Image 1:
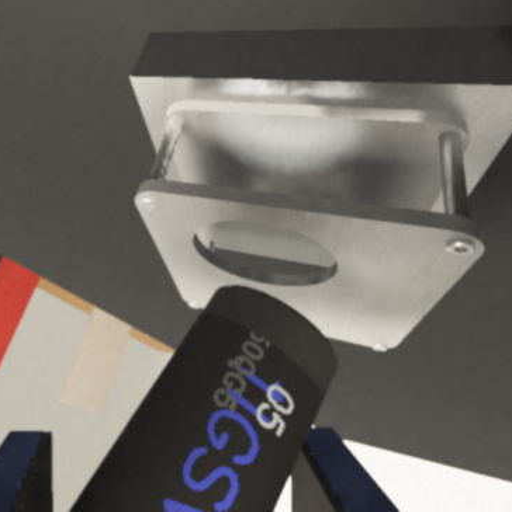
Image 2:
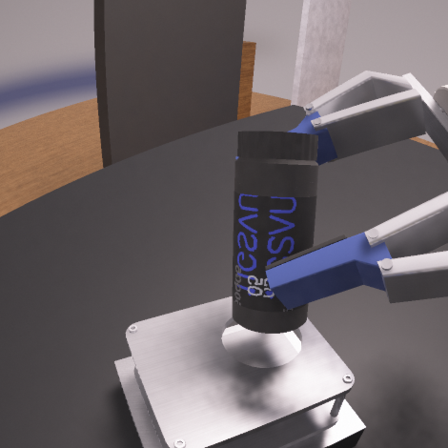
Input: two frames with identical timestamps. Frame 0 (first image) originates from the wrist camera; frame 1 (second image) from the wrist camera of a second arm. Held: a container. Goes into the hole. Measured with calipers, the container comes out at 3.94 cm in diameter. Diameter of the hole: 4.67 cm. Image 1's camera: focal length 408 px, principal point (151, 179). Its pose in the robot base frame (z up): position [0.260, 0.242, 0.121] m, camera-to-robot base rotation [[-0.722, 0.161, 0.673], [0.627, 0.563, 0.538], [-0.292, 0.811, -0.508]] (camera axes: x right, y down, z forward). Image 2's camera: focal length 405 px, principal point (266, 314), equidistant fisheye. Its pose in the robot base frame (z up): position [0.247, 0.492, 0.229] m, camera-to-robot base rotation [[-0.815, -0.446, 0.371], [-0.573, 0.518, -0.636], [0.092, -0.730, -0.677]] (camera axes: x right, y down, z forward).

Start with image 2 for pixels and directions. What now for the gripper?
Swing the container's back end 4 degrees right and 19 degrees towards the camera, pivoting on its leading end. Shift the container 2.7 mm left and 6.6 mm away from the camera. Then push it straight in.
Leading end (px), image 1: (274, 324)
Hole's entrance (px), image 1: (261, 256)
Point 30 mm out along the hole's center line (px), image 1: (245, 348)
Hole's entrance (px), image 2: (262, 336)
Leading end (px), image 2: (269, 318)
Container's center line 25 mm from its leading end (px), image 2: (271, 273)
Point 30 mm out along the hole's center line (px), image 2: (267, 296)
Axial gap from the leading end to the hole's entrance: 20.6 mm
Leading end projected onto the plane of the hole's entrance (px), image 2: (265, 345)
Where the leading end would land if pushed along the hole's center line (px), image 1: (282, 262)
